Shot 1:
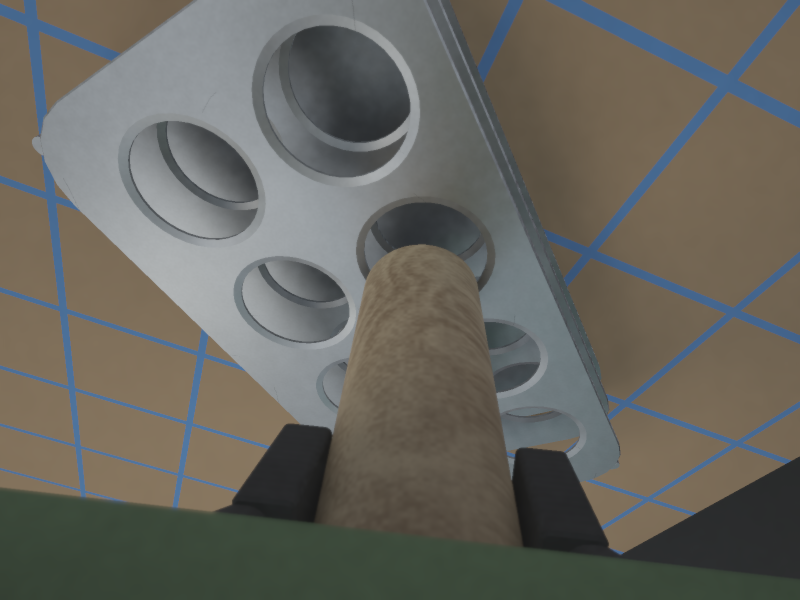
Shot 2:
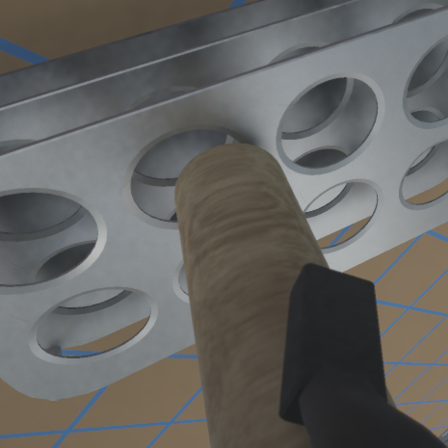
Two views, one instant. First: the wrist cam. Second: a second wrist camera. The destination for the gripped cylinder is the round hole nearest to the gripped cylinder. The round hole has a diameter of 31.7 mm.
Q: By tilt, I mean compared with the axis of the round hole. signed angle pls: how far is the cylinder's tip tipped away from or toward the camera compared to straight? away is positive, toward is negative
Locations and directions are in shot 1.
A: +10°
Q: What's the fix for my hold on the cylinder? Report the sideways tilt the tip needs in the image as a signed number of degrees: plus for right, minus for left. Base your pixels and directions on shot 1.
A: 3°
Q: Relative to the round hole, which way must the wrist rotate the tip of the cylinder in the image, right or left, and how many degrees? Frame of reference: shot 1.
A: Right, 3 degrees
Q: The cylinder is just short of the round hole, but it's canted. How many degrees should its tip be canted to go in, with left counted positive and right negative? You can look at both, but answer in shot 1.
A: -3°
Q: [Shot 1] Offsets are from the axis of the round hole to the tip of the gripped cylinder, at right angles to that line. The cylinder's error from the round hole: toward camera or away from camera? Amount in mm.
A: Away from camera, 10 mm.
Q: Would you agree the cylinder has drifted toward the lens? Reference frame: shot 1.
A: No
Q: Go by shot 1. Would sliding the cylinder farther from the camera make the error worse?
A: Yes
